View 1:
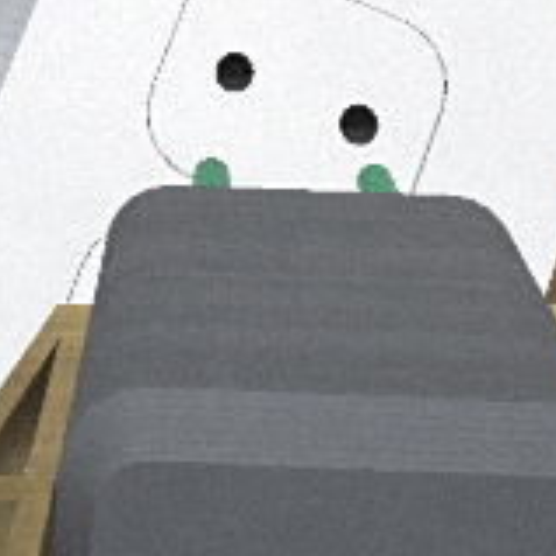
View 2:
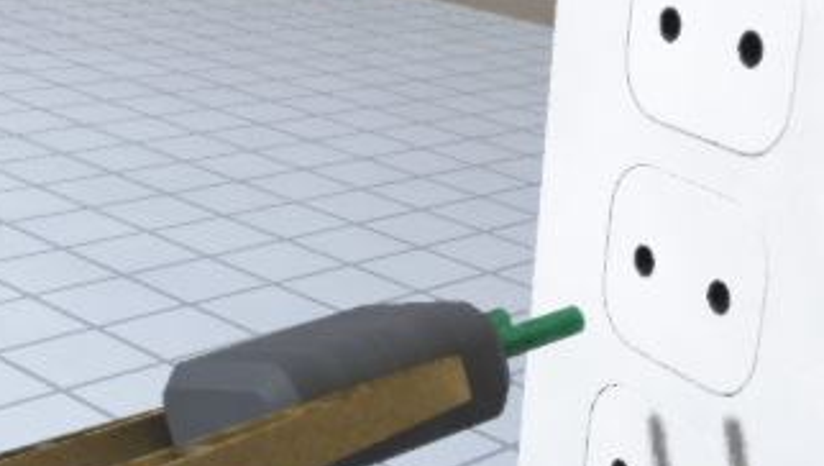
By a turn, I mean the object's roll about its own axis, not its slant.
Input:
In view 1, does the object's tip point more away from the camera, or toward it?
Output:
away
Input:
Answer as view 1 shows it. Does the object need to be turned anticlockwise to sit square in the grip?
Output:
yes
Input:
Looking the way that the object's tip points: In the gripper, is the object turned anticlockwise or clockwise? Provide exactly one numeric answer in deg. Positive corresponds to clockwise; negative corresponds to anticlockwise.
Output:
+2
